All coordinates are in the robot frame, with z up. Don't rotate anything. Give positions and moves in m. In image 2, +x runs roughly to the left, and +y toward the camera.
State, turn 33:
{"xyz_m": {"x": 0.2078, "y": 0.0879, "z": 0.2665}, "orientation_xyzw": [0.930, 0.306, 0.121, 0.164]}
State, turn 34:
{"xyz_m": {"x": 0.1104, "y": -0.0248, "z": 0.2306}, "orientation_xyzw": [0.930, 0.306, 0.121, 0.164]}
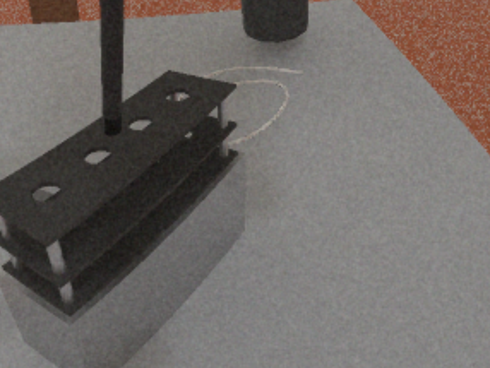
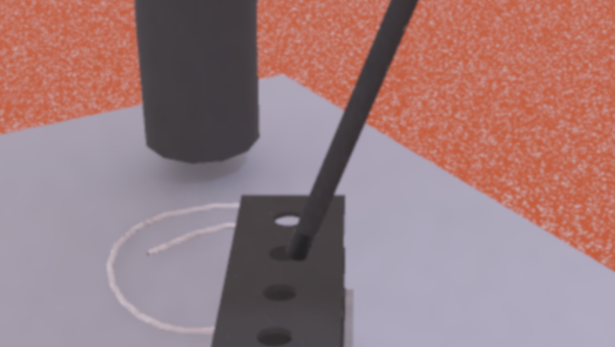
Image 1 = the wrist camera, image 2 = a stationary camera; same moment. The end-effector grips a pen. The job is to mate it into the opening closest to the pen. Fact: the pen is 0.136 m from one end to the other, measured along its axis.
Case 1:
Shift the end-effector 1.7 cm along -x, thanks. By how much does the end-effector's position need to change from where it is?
{"x": -0.0170, "y": 0.0000, "z": 0.0000}
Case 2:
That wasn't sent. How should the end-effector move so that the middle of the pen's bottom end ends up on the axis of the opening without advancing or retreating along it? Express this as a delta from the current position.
{"x": 0.0058, "y": 0.0046, "z": 0.0000}
